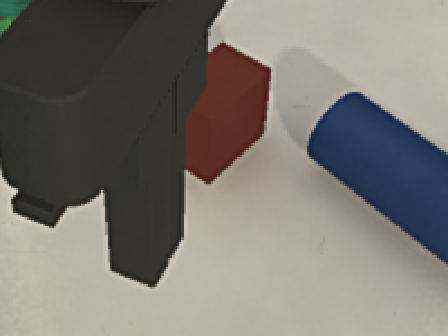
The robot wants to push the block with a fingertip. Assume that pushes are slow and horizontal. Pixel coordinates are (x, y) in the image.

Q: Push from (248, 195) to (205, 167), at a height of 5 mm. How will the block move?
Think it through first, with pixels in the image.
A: In the image, it goes mostly left.
The center of mass is at (215, 112). Projected to the push's height, it's at (214, 137).
The push's line passes below the center of mass.
Pushing left, below the center of mass, turns it clockwise.
Answer: It slides, and turns clockwise by about 30° (seen from above).
